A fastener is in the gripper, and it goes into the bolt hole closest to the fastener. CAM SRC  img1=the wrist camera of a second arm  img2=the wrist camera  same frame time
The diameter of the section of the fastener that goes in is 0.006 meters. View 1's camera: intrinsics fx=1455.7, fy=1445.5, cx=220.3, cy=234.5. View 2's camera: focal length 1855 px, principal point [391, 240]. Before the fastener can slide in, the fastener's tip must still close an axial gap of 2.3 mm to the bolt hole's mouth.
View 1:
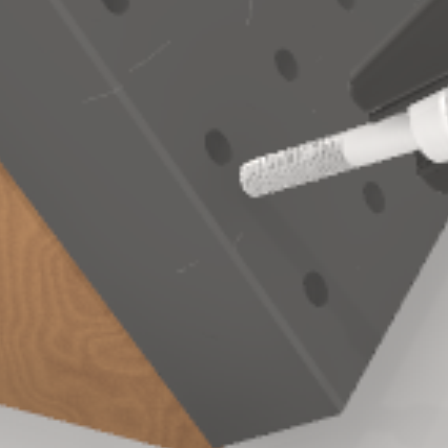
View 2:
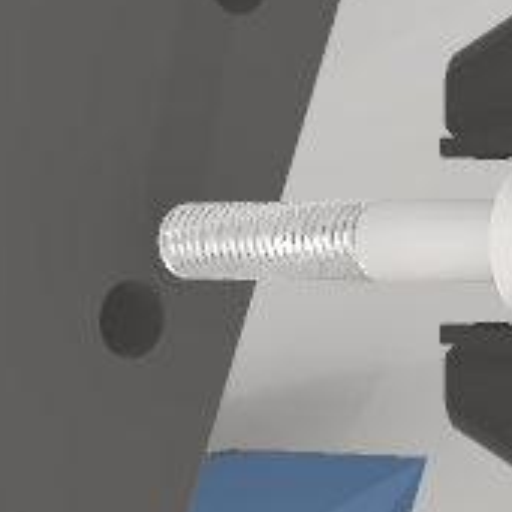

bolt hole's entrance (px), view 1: [218, 147]
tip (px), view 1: [250, 179]
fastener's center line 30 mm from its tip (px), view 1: [406, 132]
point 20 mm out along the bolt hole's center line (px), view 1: [314, 104]
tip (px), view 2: [184, 240]
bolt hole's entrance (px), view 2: [132, 318]
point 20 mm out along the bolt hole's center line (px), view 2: [307, 343]
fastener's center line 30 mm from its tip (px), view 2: [489, 240]
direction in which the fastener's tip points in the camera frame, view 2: [-0.76, 0.00, 0.65]
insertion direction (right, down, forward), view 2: [-0.72, -0.06, 0.69]
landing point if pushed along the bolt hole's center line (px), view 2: [165, 239]
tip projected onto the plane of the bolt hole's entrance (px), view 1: [239, 184]
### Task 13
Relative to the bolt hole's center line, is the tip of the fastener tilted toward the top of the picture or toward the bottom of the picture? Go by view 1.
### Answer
up
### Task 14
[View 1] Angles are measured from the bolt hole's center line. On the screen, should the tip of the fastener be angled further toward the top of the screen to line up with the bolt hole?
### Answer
No
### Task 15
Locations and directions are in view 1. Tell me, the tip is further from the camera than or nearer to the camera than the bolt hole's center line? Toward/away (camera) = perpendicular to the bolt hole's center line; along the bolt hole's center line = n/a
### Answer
further
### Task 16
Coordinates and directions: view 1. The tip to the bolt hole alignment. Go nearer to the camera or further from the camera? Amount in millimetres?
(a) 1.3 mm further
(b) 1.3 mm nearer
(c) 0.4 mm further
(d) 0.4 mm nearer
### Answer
b
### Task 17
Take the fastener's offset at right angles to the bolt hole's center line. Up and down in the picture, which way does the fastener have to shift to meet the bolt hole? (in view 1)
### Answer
Up
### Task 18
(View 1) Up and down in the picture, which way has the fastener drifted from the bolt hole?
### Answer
Down
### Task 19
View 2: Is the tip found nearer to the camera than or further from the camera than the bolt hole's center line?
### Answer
further
